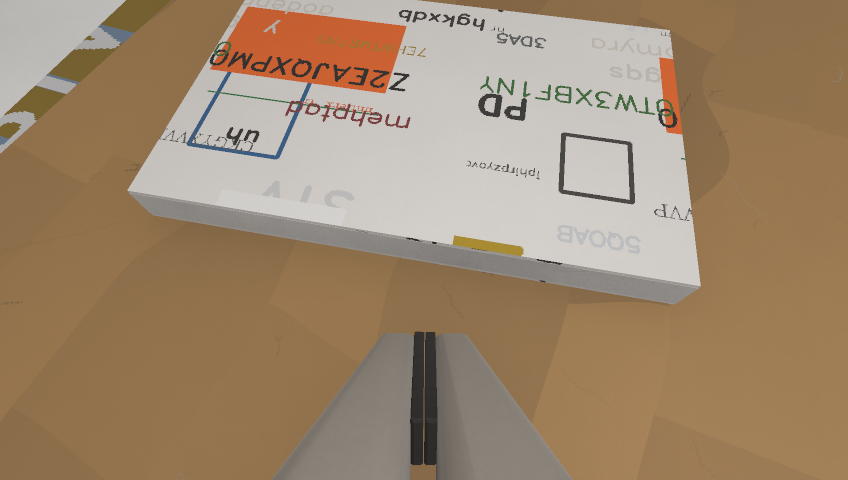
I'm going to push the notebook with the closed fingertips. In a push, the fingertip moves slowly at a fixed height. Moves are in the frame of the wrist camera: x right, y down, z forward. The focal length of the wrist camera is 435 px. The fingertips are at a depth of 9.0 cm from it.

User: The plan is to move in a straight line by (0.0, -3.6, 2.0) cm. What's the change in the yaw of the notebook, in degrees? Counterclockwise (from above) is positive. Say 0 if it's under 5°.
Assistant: 0

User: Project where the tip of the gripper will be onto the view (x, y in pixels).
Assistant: (425, 186)

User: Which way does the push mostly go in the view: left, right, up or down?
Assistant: up

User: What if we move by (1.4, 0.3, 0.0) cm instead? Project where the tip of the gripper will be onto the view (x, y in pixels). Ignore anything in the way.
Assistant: (491, 365)

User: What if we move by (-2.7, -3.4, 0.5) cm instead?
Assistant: (299, 191)

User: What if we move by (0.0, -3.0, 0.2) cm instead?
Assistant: (424, 208)
